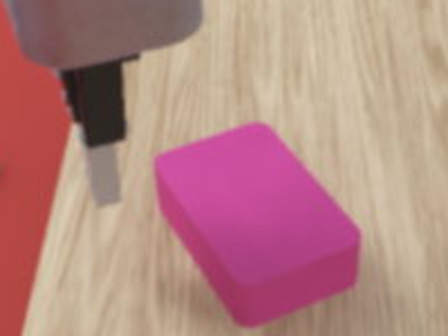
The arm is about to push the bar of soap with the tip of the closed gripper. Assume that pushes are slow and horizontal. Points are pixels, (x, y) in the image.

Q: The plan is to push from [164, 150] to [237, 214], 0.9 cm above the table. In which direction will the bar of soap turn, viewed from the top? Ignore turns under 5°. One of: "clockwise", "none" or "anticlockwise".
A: none
